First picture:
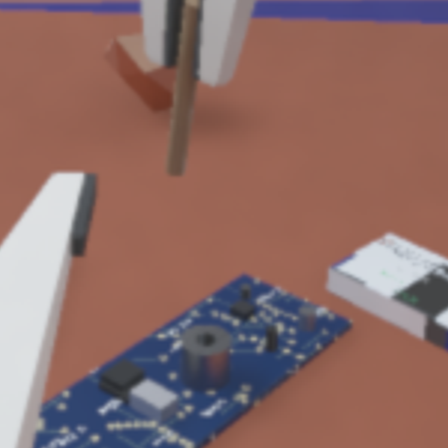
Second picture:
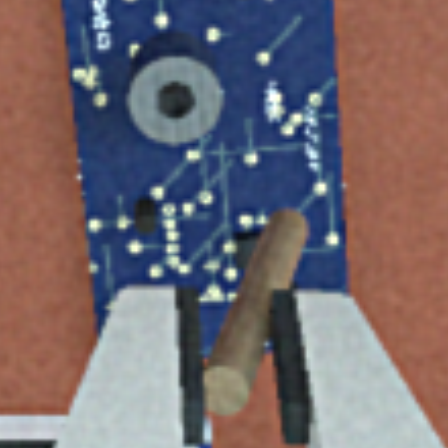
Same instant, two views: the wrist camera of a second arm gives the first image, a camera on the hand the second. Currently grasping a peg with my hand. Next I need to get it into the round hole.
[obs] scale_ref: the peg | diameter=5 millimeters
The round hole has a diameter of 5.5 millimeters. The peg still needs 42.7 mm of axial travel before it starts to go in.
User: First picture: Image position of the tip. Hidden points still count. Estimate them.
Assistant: (175, 170)
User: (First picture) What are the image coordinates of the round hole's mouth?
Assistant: (205, 339)
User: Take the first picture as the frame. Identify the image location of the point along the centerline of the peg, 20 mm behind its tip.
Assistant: (183, 102)
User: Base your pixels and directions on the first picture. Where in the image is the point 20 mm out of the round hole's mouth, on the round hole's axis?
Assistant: (207, 270)
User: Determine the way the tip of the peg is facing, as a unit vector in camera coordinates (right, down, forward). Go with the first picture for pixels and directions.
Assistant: [-0.12, 0.83, 0.55]
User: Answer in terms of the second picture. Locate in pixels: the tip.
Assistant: (286, 228)
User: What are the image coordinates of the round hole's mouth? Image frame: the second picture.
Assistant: (175, 100)
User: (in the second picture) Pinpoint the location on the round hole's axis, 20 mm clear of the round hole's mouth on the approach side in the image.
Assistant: (179, 154)
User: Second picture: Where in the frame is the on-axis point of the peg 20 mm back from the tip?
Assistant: (262, 289)
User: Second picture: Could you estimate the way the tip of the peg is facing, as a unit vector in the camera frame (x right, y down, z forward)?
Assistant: [0.22, -0.28, 0.93]
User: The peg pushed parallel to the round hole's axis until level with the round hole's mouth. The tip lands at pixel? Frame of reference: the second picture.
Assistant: (261, 102)
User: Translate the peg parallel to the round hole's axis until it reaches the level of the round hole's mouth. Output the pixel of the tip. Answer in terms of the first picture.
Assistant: (173, 319)
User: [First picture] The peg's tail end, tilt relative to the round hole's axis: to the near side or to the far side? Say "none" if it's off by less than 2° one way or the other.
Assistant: near side
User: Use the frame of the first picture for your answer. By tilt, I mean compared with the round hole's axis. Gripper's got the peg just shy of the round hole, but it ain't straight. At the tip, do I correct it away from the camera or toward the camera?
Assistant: Toward
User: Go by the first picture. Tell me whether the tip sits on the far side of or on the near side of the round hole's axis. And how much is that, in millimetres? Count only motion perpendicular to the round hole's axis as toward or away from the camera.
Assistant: 8.6 mm to the far side
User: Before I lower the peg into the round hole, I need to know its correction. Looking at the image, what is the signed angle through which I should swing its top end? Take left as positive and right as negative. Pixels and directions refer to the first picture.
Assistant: 5.4°
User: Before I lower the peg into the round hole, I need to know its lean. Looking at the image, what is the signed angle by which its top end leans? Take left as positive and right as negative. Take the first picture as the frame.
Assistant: -5.4°
